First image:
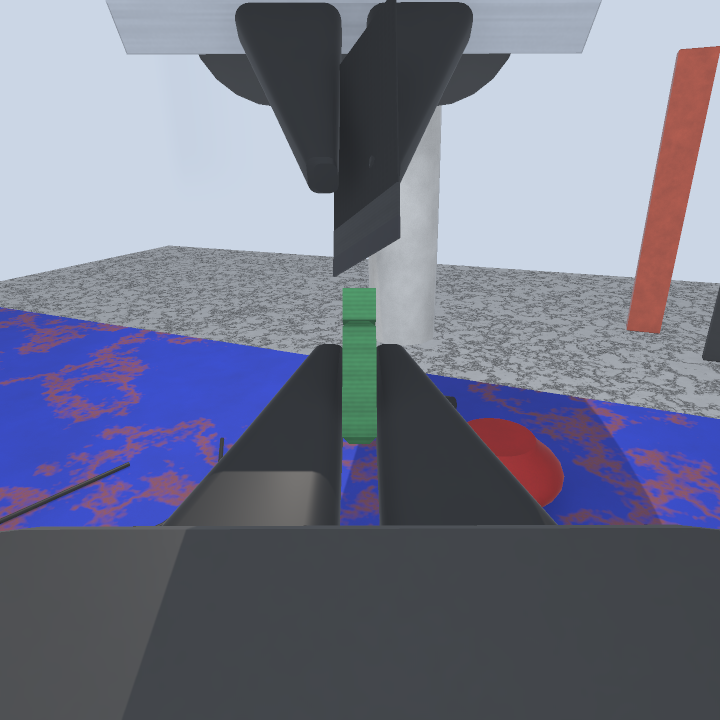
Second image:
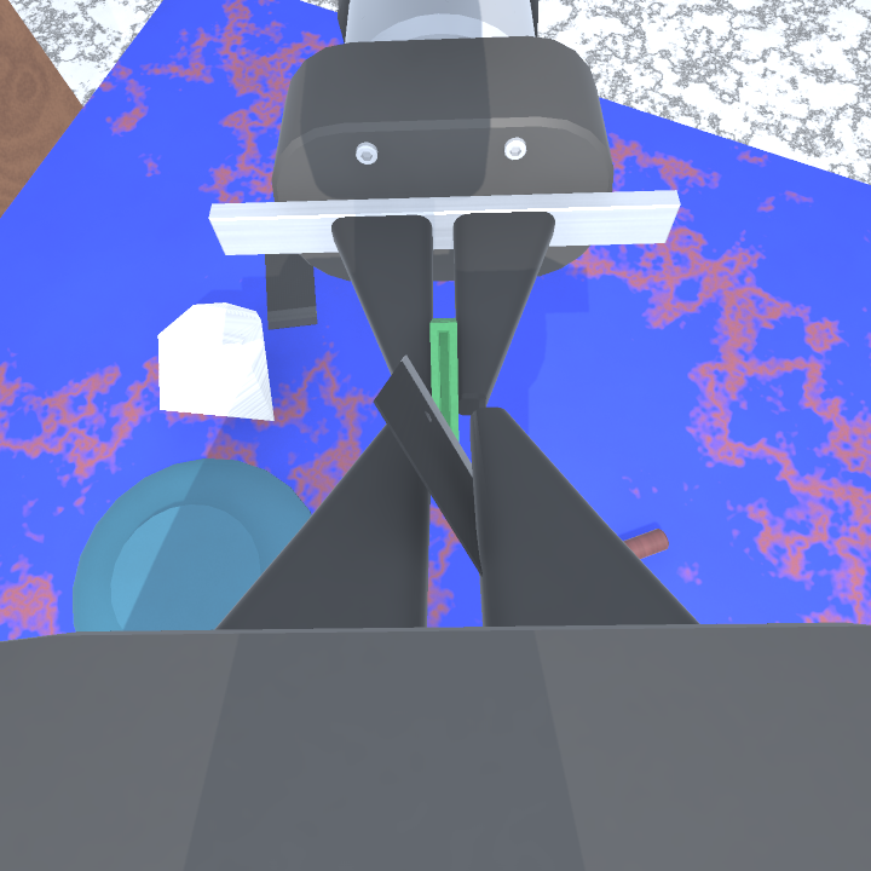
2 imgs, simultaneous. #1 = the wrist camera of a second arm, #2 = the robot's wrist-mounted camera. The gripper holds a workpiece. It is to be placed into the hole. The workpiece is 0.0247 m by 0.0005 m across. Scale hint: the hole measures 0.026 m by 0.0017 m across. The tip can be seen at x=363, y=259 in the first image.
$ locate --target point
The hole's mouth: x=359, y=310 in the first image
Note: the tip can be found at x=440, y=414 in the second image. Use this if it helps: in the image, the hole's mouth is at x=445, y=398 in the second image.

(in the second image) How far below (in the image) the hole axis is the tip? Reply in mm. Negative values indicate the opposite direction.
+1.2
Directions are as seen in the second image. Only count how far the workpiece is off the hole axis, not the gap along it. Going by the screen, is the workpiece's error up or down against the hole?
The error is down on the screen.
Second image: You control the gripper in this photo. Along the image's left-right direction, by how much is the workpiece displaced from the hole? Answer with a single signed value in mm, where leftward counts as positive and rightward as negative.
+0.7 mm
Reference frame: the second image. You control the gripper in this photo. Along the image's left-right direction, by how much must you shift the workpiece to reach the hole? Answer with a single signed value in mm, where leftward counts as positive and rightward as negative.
-0.7 mm
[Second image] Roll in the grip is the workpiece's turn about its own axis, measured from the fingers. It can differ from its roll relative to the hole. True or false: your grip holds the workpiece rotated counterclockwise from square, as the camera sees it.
True
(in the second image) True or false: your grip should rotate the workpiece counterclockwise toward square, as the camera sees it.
False
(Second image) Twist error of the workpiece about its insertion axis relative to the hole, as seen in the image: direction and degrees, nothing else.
counterclockwise 29°
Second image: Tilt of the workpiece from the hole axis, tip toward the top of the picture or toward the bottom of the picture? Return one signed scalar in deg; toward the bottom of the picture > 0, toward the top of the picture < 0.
0
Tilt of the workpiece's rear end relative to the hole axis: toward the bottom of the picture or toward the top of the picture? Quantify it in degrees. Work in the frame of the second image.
0°
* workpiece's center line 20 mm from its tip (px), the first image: x=362, y=160
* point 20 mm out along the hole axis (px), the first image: x=358, y=207
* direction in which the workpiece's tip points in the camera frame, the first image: [0.00, 0.99, -0.14]
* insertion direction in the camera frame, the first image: [0.00, 0.99, -0.14]
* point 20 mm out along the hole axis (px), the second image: x=444, y=418
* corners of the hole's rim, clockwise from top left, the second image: x=439, y=332, x=448, y=331, x=450, y=461, x=442, y=462
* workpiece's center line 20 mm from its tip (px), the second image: x=439, y=440
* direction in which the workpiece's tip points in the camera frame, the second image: [0.02, -0.23, 0.97]
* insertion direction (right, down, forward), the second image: [0.02, -0.23, 0.97]
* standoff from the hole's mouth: 10.2 mm
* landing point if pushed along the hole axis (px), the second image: x=441, y=404
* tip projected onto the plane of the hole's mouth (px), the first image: x=363, y=312
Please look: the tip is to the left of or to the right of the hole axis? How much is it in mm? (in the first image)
0.8 mm right
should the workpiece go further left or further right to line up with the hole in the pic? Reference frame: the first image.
further left
